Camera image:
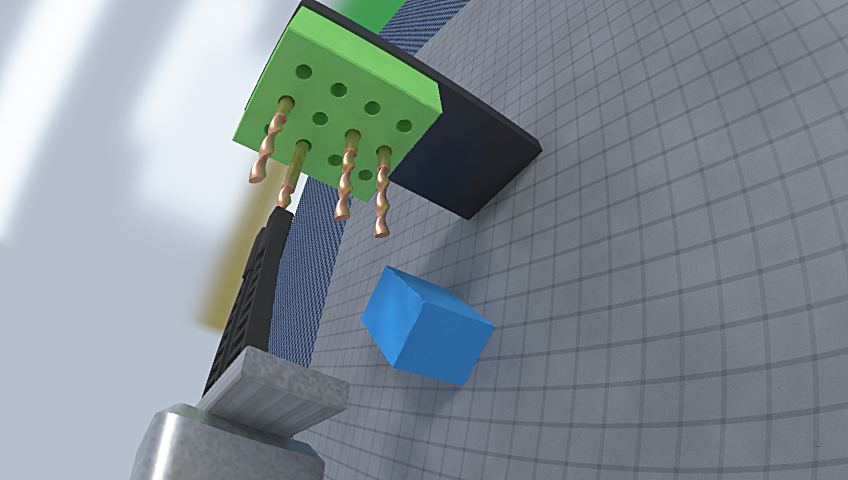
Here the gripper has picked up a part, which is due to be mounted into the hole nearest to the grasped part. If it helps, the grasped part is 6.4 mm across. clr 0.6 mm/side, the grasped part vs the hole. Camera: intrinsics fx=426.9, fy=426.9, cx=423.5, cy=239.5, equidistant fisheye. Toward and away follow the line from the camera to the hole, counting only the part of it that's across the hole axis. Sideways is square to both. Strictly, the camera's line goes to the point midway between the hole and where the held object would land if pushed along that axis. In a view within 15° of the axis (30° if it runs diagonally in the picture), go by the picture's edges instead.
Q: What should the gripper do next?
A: Tilt the part's tail end 2° to the right, pivoting on its leading end. Shift the part 1 mm to the right. Then push it straight in.
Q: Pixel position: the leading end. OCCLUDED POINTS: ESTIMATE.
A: (302, 145)
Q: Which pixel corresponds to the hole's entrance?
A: (303, 145)
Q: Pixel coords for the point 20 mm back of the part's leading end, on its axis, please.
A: (294, 170)
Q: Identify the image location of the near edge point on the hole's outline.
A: (305, 140)
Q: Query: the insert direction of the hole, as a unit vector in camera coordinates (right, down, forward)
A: [-0.05, -0.73, 0.68]
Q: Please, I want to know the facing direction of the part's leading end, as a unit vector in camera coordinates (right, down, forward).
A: [-0.02, -0.73, 0.69]
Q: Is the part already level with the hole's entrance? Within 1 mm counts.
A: Yes
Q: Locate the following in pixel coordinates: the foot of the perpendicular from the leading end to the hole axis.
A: (303, 146)
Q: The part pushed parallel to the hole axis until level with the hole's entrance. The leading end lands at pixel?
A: (302, 145)
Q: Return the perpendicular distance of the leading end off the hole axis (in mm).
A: 1
